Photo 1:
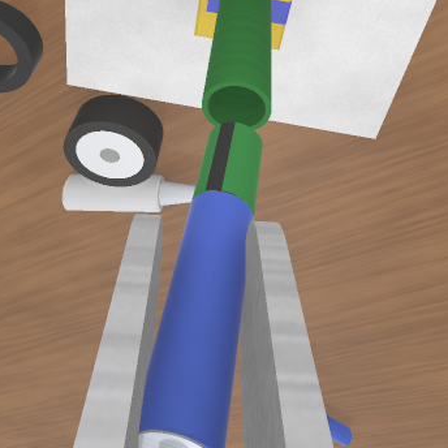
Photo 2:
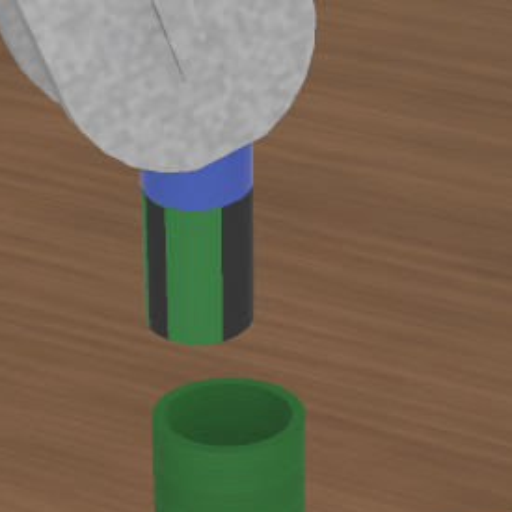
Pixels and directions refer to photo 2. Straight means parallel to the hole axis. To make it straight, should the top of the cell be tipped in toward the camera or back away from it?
It should be tipped 5 degrees back away from the camera.

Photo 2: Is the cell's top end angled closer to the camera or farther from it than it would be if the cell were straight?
It's angled closer to the camera.

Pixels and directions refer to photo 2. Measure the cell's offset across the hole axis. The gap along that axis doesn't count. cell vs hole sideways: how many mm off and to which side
2.7 mm, left
